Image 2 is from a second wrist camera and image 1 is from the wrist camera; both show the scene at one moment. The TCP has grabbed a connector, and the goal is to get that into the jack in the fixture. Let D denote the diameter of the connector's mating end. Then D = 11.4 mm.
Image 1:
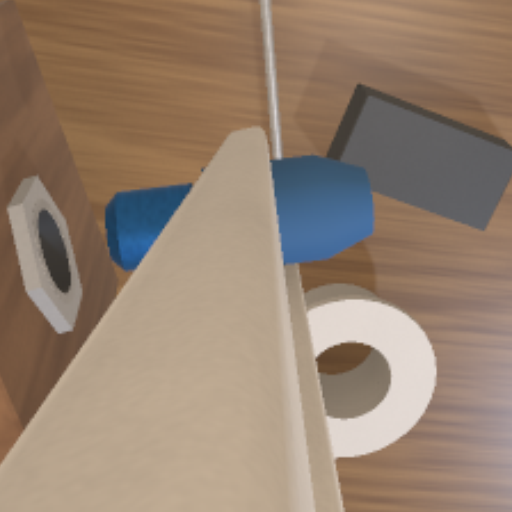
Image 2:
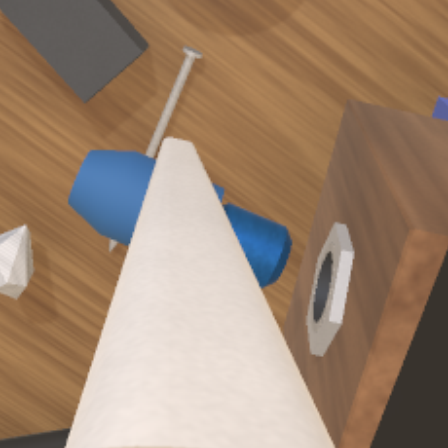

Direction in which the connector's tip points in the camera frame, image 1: [-0.99, 0.12, -0.11]
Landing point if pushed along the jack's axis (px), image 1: (61, 247)
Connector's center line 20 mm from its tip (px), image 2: (174, 216)
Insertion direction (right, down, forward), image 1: [-0.96, 0.28, -0.03]

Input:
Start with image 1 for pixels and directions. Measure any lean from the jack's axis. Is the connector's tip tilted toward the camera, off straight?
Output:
Yes.

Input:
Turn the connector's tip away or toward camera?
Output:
away
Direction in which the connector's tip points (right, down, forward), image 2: [0.92, 0.39, 0.02]

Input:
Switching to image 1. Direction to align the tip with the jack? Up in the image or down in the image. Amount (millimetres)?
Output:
0 mm
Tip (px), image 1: (109, 233)
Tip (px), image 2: (282, 261)
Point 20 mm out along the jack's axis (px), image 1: (194, 210)

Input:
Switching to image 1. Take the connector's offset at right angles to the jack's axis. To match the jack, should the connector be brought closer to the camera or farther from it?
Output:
Closer
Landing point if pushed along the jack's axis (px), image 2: (322, 270)
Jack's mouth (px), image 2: (322, 286)
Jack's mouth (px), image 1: (54, 251)
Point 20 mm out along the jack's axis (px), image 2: (205, 260)

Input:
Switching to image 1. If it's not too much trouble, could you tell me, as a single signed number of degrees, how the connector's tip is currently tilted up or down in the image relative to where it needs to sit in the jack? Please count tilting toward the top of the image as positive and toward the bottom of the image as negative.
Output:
+9.3°
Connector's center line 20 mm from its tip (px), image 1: (248, 215)

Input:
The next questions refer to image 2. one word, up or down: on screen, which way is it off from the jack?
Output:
up

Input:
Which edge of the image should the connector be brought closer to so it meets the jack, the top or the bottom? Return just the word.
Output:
bottom
